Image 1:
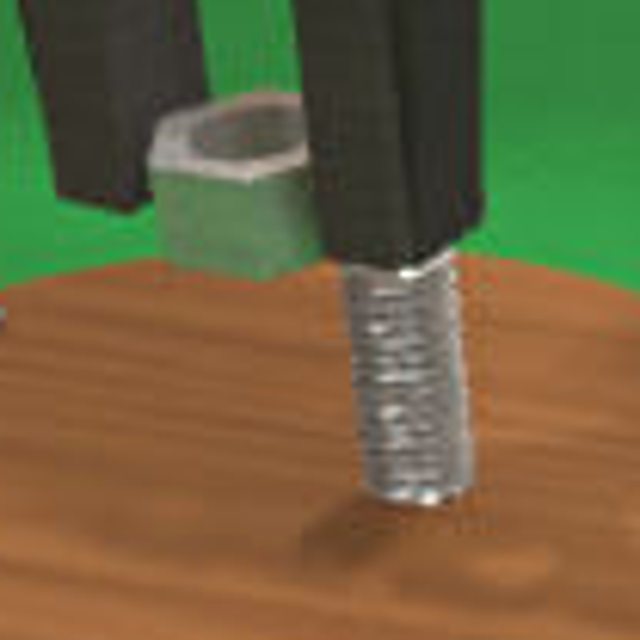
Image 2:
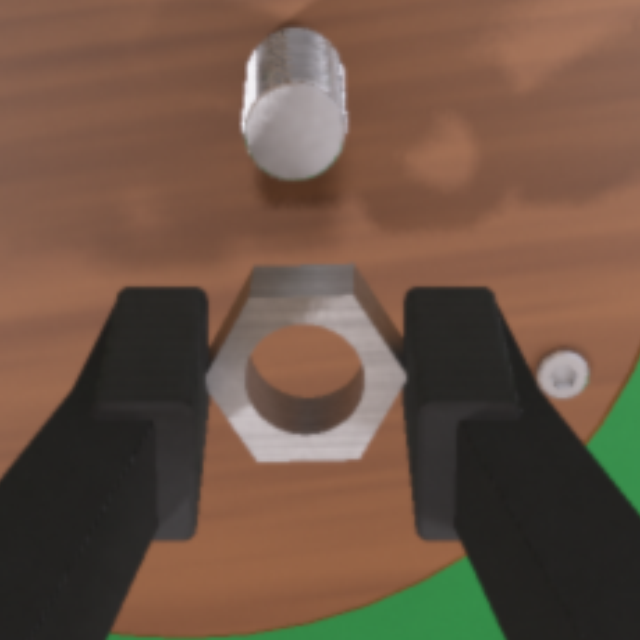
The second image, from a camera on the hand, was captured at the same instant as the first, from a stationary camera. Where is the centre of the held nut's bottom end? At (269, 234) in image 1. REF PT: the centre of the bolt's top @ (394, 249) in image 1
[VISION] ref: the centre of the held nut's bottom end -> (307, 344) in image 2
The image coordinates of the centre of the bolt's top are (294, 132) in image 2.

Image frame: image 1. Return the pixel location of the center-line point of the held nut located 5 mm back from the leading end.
(261, 175)
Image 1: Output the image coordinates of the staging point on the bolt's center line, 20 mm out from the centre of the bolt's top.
(370, 22)
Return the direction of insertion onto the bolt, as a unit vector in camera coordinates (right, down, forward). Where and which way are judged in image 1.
[0.07, 0.80, 0.60]
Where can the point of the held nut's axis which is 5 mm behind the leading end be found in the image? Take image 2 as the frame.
(305, 365)
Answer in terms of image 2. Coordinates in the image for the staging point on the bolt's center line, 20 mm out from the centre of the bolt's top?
(293, 200)
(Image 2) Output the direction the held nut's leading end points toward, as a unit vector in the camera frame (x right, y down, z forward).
[0.03, -0.40, 0.92]
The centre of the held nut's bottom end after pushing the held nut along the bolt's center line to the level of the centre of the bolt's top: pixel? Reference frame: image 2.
(307, 307)
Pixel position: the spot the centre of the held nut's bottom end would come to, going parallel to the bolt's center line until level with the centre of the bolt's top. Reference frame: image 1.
(283, 340)
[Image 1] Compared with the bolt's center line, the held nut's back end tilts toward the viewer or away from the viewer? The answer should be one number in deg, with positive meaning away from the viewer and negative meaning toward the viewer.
1
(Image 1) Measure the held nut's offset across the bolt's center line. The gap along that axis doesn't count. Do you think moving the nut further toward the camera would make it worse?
Yes
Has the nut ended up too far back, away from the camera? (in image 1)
No
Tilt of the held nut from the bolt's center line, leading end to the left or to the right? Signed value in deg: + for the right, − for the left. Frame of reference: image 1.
1
